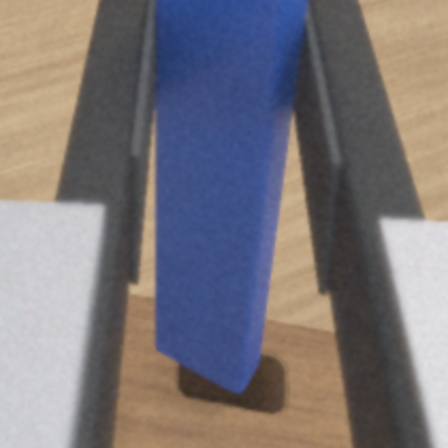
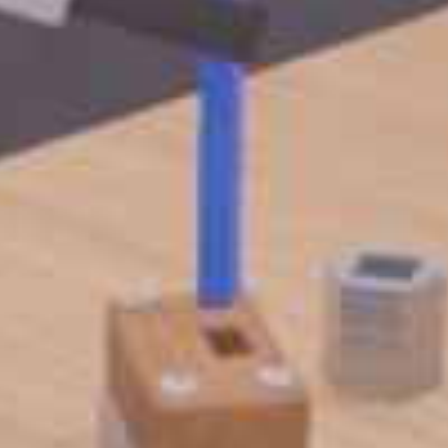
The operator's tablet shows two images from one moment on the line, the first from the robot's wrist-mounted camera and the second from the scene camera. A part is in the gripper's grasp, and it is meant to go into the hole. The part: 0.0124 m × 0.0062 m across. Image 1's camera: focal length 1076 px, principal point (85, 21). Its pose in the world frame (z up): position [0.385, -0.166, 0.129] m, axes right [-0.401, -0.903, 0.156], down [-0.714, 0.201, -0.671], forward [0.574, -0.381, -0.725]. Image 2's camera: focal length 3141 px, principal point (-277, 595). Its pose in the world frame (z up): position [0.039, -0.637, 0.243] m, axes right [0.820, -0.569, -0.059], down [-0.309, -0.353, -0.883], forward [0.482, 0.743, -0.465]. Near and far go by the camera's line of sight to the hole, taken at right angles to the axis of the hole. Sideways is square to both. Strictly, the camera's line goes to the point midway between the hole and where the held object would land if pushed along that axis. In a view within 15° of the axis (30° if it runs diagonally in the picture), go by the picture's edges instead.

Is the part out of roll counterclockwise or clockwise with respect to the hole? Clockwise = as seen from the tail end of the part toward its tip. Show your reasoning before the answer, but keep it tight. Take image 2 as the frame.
Across its tip, its midline runs from (206, 303) to (233, 304)
Matched to the hole, that would run from (206, 304) to (233, 302)
So it's rolled about 26° clockwise
Final answer: Clockwise
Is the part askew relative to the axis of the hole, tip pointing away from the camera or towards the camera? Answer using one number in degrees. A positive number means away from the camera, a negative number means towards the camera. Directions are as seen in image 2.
-12
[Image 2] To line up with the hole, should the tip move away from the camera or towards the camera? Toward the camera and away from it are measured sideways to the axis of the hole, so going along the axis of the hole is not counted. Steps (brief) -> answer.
Image 2: tip at (220, 303), hole at (228, 341)
Image 1: tip at (206, 353), hole at (232, 375)
Let g be the gap along the axis, d the offset away from image 2's camera, and s the offset to the right in image 2
s ≈ -1.8 mm
In image 2 it looks 7.2 mm out along the axis: 0.92 g + 0.4 d = 7.2
In image 1 it looks -4.0 mm across the axis (right is positive): -0.97 d - 0.24 s = -4.0
Solving: g = 5.8 mm, d = 4.6 mm
Final answer: Towards
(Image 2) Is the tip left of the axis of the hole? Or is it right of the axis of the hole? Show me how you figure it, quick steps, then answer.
Tip at (220, 303), hole at (228, 341)
Gap along the axis ≈ 5.9 mm
Pushed straight in, it lands at (219, 331)
Its miss has a component of 9.4 px left
Scale that way ≈ 5.26 px/mm
Offset = 9.4 / 5.26 = 1.8 mm
Final answer: Left
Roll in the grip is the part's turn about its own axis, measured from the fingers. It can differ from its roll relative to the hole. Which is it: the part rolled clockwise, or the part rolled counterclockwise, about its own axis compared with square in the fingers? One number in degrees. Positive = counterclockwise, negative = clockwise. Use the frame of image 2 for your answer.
-27
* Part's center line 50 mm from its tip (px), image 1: (224, 81)
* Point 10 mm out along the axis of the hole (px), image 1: (253, 340)
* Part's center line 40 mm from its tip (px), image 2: (221, 94)
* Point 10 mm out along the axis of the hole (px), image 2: (229, 292)
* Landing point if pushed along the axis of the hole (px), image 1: (195, 374)
